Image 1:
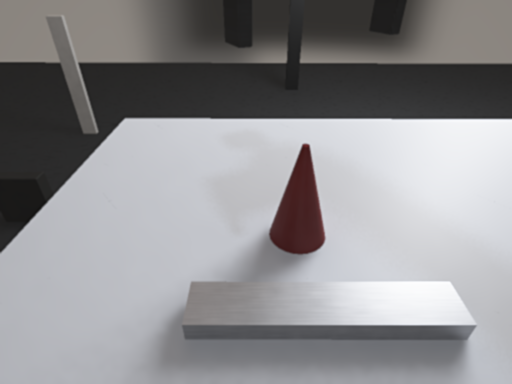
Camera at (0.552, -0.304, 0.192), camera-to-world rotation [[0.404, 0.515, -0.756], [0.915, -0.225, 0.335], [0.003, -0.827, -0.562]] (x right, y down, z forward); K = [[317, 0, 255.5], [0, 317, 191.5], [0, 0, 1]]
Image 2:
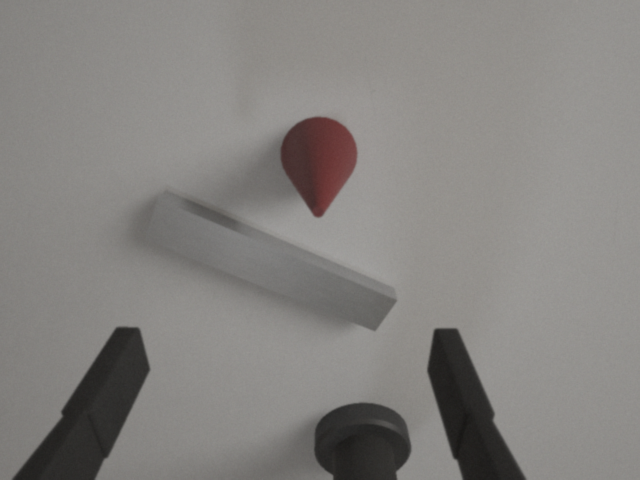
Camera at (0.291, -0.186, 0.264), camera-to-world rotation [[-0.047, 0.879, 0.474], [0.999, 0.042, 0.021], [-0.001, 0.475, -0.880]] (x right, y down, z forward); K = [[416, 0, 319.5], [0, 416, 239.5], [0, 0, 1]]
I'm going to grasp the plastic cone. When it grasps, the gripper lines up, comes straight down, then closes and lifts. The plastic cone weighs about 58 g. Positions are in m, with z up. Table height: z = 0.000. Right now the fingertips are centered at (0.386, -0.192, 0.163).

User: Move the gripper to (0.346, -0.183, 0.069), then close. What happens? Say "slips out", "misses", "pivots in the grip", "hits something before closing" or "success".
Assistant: misses
